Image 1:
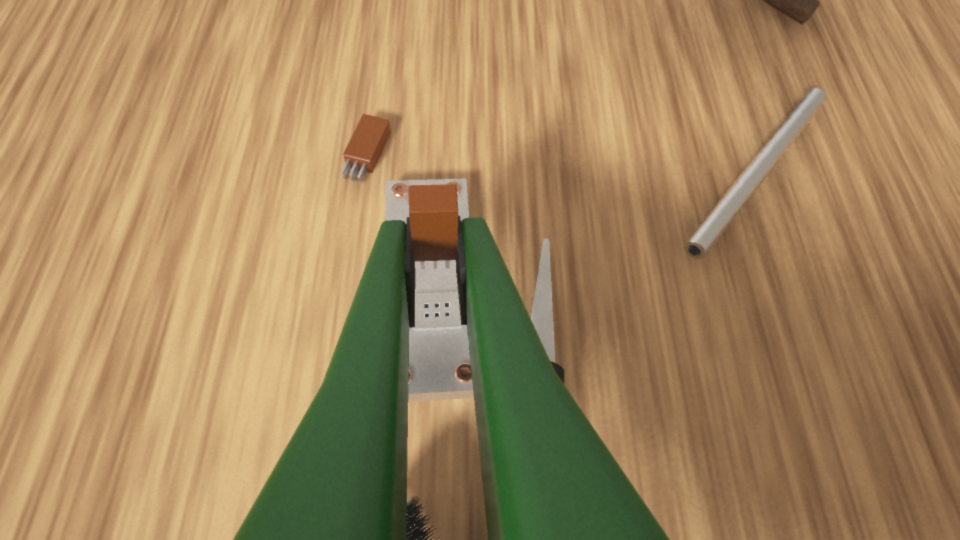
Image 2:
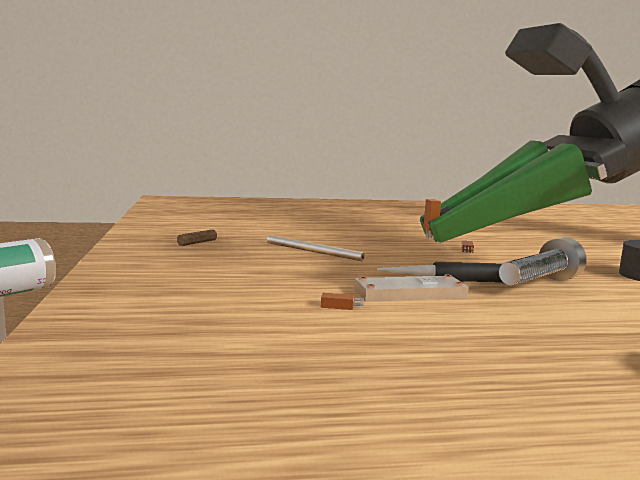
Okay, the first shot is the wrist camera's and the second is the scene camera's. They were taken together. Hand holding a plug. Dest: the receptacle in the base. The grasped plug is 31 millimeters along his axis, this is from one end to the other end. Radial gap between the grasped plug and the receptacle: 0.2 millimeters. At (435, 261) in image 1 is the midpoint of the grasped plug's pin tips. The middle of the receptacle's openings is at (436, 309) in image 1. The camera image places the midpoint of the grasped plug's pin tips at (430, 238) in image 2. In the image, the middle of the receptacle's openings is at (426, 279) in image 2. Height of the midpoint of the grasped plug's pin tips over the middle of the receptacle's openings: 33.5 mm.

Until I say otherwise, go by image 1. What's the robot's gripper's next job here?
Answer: It's lined up and straight, so guide it straight in.
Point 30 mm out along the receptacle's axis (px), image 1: (435, 267)
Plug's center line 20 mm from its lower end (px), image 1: (433, 223)
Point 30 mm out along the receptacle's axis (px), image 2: (429, 243)
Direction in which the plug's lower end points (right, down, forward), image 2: [-0.04, 0.98, 0.21]
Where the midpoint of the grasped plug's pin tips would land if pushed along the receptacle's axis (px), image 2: (426, 279)
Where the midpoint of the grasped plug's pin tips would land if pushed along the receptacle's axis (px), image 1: (437, 309)

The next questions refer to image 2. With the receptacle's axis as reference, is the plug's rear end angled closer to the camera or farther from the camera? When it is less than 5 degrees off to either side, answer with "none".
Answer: none
